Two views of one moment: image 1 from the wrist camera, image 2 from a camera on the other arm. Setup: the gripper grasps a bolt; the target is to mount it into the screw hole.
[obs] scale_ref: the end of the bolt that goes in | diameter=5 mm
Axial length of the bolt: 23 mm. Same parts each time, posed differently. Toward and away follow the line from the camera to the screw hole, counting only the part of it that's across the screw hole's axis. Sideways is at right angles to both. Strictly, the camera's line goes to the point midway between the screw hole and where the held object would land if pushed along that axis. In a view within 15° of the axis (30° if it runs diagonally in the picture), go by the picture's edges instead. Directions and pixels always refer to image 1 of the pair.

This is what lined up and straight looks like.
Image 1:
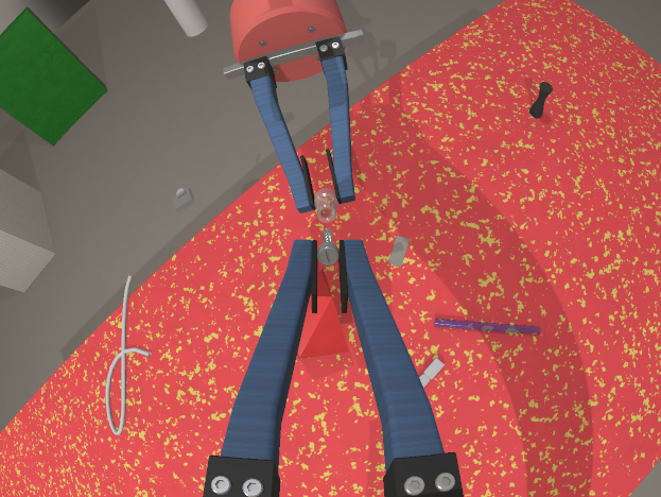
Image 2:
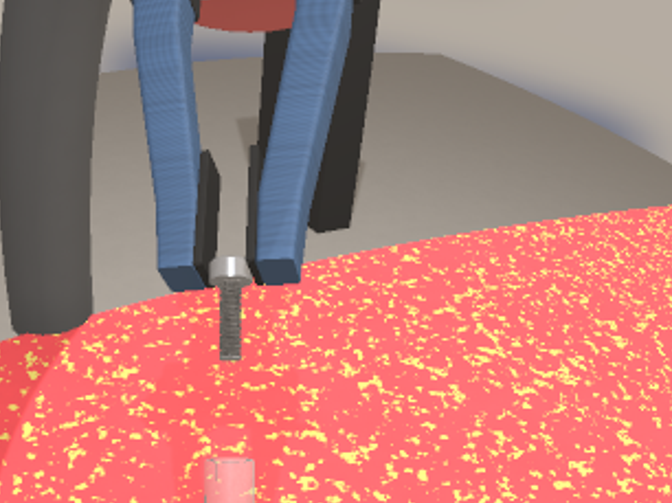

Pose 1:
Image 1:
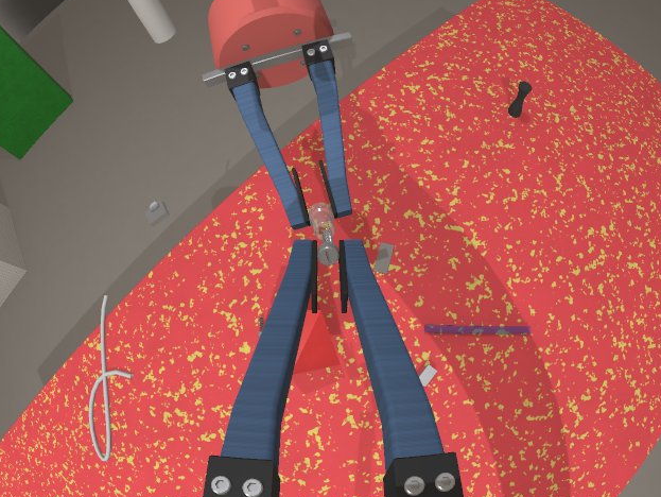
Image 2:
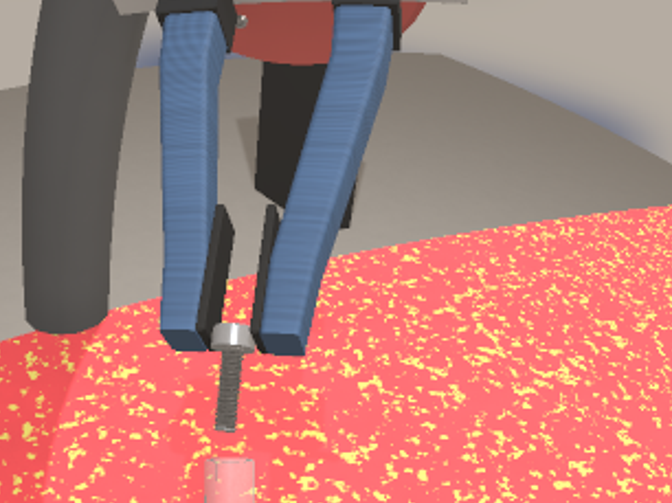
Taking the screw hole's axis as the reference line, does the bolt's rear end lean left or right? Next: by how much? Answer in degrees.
left, 5 degrees

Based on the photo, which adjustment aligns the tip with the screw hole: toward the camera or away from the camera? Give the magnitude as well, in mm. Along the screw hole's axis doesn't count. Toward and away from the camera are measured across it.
away, 2 mm

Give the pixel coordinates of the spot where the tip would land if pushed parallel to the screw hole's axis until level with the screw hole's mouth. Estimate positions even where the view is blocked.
[326, 227]

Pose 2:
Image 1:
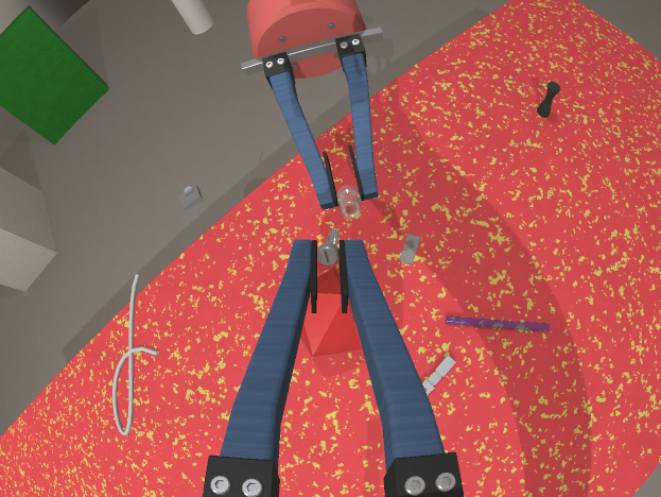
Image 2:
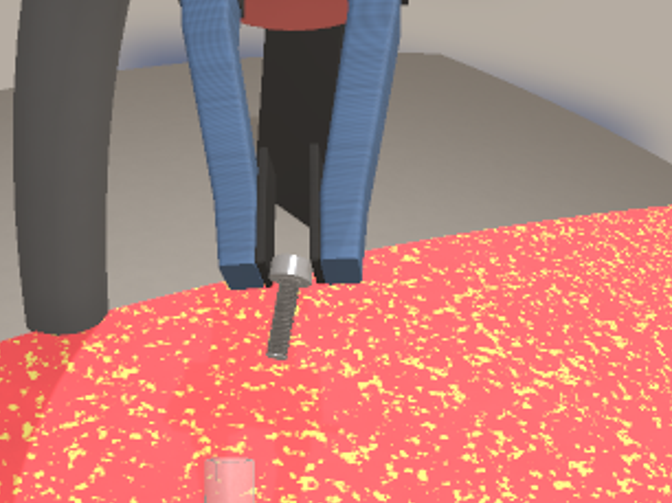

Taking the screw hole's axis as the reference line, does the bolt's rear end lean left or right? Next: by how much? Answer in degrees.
left, 10 degrees

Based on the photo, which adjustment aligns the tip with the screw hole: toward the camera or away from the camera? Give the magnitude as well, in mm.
toward, 1 mm

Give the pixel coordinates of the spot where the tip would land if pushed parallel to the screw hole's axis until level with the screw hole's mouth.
[333, 214]

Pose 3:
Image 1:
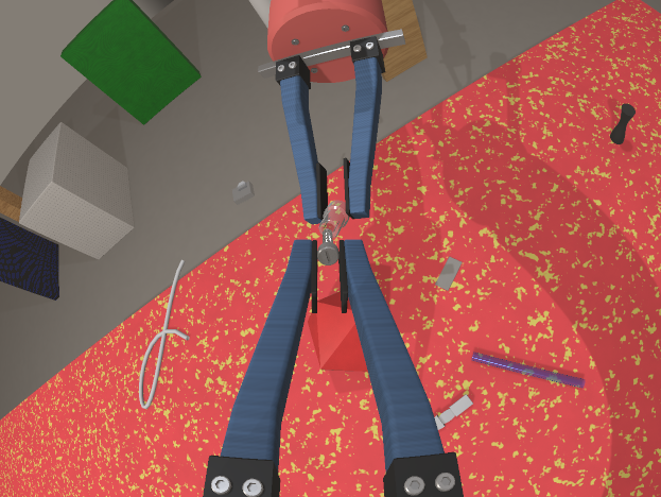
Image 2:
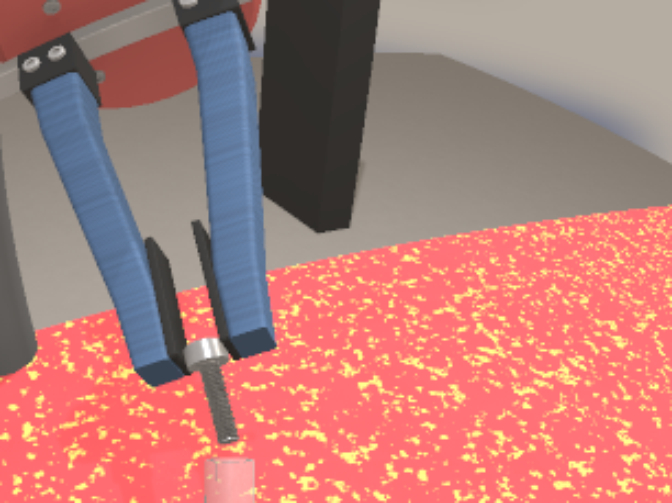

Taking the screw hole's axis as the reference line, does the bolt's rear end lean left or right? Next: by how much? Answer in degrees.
right, 14 degrees

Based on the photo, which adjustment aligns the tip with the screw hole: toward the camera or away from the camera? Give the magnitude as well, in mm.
0 mm

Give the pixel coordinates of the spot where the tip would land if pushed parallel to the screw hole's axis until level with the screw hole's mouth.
[329, 229]

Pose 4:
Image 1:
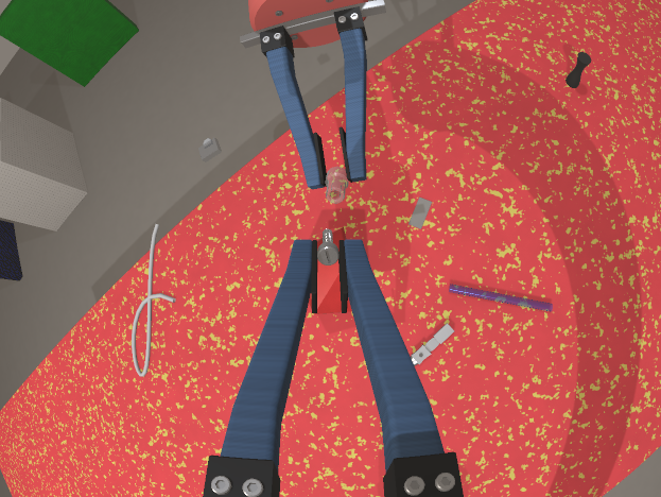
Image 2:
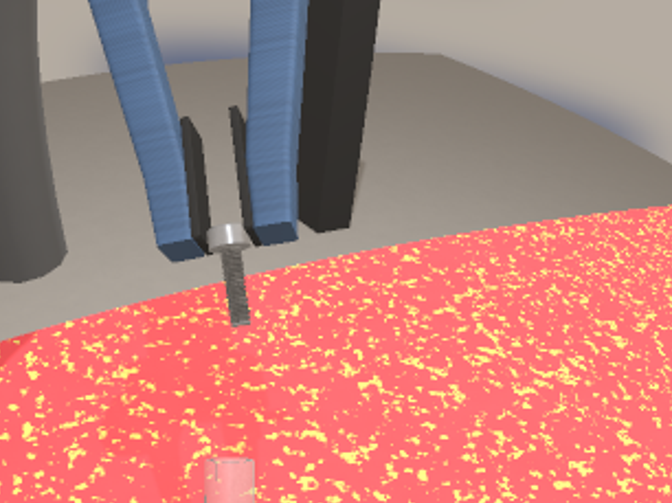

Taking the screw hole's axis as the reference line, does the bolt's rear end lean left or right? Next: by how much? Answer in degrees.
right, 5 degrees

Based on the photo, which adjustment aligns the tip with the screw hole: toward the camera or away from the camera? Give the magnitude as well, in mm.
toward, 3 mm

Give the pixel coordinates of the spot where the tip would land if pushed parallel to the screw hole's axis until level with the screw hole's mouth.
[332, 200]

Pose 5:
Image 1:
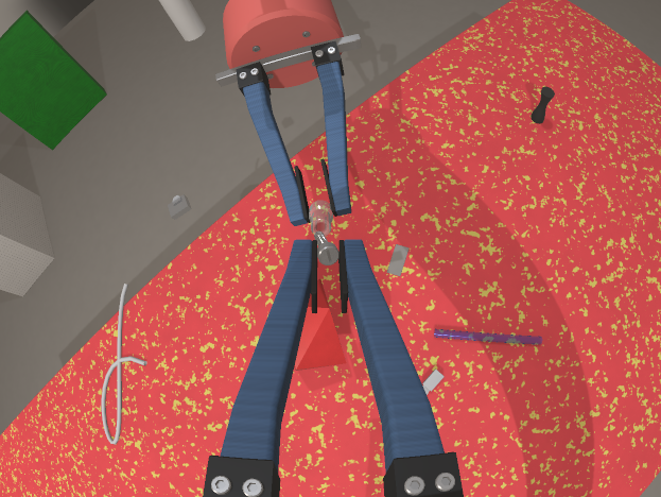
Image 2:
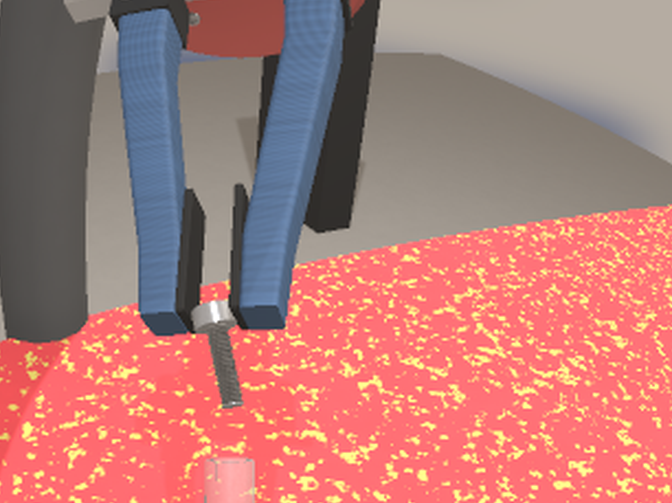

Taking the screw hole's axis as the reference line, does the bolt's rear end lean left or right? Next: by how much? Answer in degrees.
right, 12 degrees

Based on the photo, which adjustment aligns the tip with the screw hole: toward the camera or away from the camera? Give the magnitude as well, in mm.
away, 2 mm

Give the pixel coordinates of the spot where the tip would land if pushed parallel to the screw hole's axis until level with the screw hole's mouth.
[319, 225]
